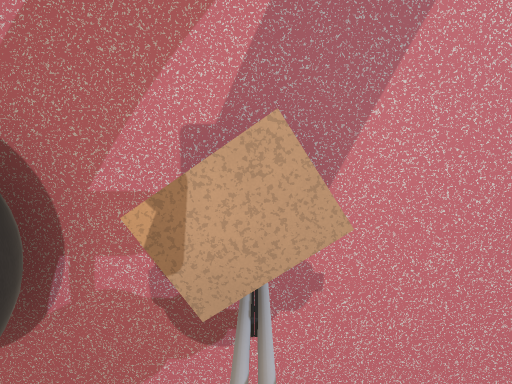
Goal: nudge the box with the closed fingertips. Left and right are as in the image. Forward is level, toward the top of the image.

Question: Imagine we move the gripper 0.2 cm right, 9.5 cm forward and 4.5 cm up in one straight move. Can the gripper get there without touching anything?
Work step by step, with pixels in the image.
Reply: Path of the gripper's tip: (254, 285) to (260, 89)
Height above the table: 2.6 cm to 7.2 cm
After 1.9 cm, a finger hits the box at (238, 294).
Answer: No
